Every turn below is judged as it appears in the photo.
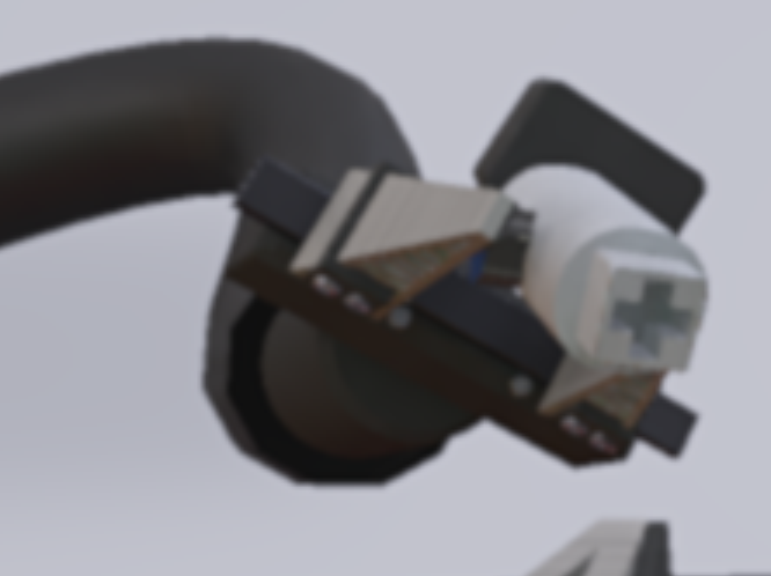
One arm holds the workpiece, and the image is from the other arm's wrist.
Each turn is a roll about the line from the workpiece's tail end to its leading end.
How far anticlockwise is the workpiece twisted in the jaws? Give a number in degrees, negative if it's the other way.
+23
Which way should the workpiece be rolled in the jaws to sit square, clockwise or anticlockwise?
clockwise
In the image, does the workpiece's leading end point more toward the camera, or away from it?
toward
